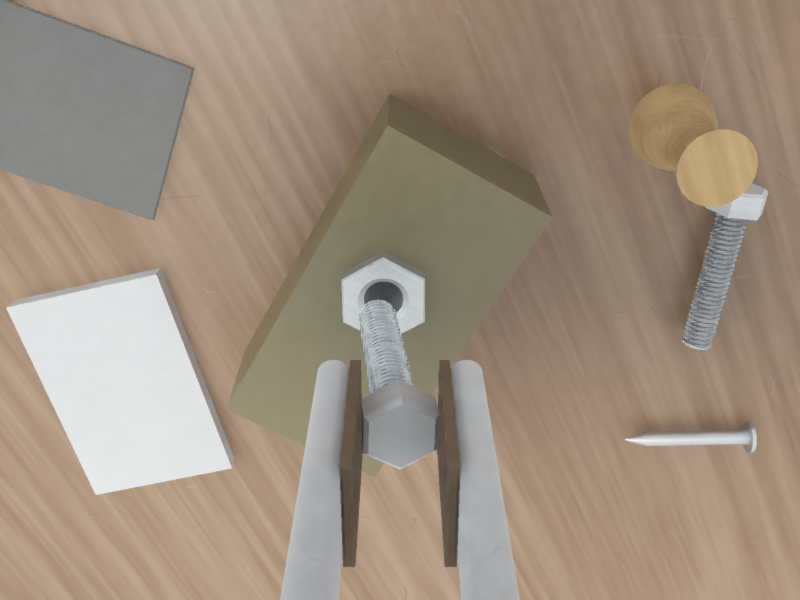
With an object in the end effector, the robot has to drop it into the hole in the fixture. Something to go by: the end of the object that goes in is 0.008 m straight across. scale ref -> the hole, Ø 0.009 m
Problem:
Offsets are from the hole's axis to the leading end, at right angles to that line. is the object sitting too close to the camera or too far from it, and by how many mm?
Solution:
too close to the camera, 4.2 mm

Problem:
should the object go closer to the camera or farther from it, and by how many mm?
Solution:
farther from the camera, 4.2 mm

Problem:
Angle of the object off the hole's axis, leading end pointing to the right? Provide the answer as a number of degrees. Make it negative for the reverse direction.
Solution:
-6.6

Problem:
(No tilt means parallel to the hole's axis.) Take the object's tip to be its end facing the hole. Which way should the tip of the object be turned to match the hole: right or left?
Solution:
Right

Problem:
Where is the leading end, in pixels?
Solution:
(377, 315)

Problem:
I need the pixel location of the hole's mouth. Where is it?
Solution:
(383, 301)

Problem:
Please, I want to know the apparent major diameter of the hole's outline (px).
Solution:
40

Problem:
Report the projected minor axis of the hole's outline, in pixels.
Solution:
35

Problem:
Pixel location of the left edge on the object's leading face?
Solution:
(358, 316)

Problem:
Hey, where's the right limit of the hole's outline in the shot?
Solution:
(403, 302)

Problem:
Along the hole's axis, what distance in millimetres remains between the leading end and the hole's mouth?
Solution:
15.2 mm

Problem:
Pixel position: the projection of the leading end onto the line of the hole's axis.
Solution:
(382, 333)

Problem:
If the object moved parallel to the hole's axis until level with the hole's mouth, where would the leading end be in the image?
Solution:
(378, 284)

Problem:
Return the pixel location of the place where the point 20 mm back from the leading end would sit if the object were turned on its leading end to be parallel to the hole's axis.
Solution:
(374, 364)
